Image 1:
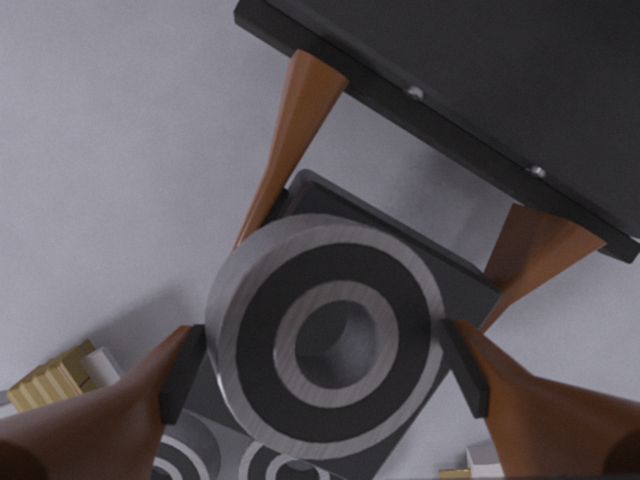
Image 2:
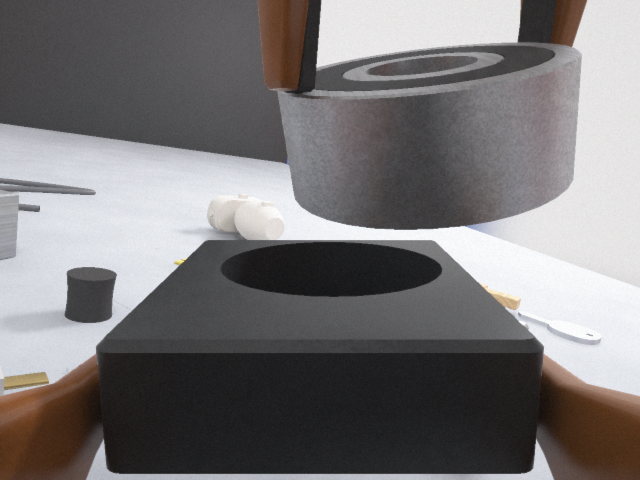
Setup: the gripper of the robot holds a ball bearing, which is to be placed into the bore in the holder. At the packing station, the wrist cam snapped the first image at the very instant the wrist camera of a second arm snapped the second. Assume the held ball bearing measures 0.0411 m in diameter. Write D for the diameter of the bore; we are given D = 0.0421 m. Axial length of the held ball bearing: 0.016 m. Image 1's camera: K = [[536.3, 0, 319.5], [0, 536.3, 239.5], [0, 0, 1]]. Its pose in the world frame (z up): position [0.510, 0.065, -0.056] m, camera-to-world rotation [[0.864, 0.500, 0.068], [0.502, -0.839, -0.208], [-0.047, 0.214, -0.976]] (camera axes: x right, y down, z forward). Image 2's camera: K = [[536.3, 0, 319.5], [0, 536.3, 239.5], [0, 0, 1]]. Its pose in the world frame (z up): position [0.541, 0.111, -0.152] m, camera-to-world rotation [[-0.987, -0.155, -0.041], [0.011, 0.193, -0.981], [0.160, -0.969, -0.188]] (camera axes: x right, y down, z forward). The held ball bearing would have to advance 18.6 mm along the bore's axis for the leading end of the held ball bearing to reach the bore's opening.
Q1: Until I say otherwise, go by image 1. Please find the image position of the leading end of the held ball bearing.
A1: (310, 317)
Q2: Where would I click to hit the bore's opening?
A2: (316, 371)
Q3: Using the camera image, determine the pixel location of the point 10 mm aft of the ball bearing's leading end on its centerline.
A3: (327, 333)
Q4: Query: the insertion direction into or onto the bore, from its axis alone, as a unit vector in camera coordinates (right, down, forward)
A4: [-0.09, -0.29, 0.95]
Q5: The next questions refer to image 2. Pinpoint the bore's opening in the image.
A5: (330, 263)
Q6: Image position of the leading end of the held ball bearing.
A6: (426, 174)
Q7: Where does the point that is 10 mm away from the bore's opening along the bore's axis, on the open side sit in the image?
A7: (331, 212)
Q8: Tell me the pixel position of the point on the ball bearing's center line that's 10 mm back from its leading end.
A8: (422, 108)
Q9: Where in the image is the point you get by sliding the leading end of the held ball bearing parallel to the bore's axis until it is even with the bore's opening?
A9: (421, 291)
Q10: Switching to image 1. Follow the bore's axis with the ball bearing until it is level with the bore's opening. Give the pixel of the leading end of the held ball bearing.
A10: (304, 283)
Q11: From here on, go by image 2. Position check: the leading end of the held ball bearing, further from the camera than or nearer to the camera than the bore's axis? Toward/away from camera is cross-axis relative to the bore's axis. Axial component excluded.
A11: nearer
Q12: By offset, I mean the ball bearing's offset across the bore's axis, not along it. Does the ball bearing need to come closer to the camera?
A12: No.
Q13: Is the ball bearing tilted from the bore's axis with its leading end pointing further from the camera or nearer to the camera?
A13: further
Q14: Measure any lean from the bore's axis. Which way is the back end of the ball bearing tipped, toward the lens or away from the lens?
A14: Toward the lens
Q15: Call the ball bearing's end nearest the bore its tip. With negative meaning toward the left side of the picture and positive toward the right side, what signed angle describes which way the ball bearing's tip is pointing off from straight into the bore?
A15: +6°
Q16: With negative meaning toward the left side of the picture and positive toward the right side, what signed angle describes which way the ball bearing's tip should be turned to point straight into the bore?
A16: -6°
